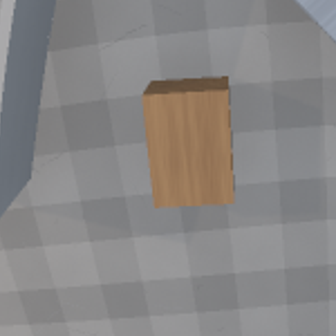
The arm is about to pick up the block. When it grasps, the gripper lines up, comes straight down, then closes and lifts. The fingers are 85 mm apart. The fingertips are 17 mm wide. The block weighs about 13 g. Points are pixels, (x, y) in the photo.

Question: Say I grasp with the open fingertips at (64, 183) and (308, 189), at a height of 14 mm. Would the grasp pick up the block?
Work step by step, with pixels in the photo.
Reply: Way in: clear.
The fingers overlap it by 6 mm from their tips.
Width at the pads: 26 mm
Once gripped, the pads press on it head-on.
Weight: about 13 g
Center of mass: (191, 141), 14 mm horizontally from the middle of where it's gripped
The pads can hold that.
Answer: Yes.
